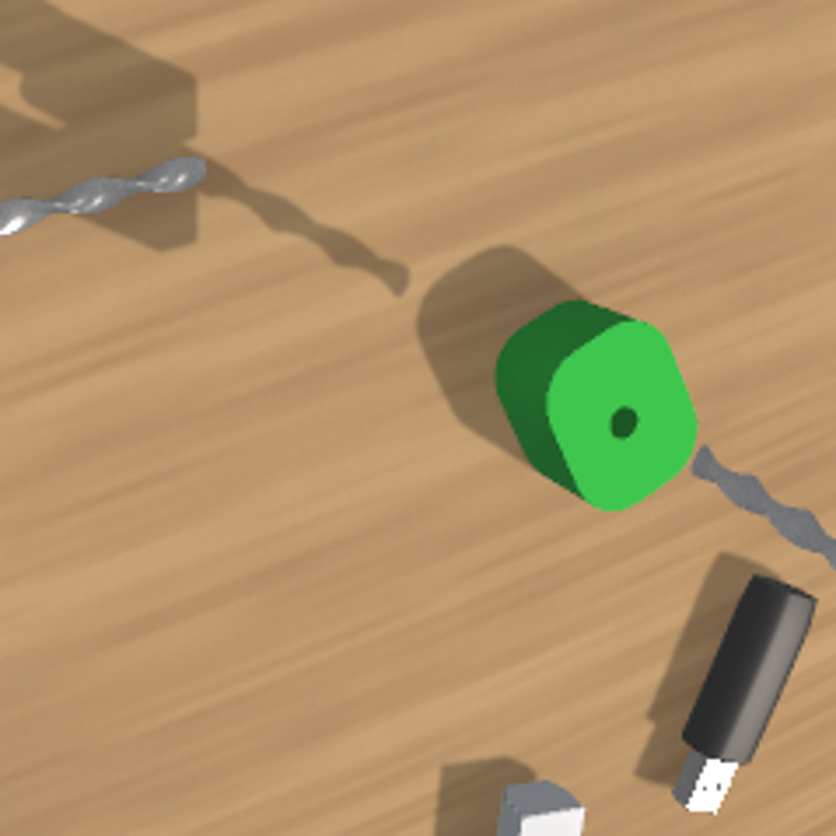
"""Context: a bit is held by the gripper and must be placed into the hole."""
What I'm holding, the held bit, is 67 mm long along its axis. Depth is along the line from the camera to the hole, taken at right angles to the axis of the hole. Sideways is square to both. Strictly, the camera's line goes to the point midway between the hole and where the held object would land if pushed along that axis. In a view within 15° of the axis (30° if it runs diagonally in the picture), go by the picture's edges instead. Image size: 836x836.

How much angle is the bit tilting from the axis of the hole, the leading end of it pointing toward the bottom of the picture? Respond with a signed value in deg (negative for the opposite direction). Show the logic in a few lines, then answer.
Leading end at (699, 460)
30 mm back along its center line: (822, 541)
If it were straight, that would be at (824, 523)
The difference has a component of 17.4 px toward the bottom of the picture
At about 7.52 px/mm, that's 17.4 / 7.52 = 2.3 mm
Its rear end leans asin(2.3 / 30) = 4° that way, so its leading end points toward the top of the picture
Final answer: -4
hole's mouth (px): (623, 422)
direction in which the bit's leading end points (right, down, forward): [-0.28, -0.35, 0.89]
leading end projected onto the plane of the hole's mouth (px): (623, 422)
